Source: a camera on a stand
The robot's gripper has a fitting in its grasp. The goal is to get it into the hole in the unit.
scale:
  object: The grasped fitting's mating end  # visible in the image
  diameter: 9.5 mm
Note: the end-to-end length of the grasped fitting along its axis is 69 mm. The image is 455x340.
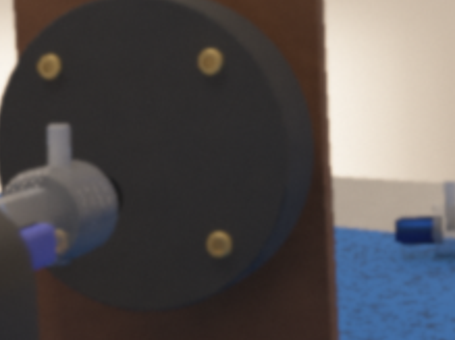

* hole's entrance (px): (100, 197)
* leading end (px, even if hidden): (99, 198)
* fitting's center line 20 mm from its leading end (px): (58, 212)
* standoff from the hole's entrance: 2.76 cm
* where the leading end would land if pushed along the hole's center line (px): (150, 180)
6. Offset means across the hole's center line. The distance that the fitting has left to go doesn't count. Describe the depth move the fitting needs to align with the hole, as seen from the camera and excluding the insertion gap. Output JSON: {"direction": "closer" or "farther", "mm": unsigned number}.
{"direction": "farther", "mm": 12.8}
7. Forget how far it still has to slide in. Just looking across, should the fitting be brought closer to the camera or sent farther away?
farther away
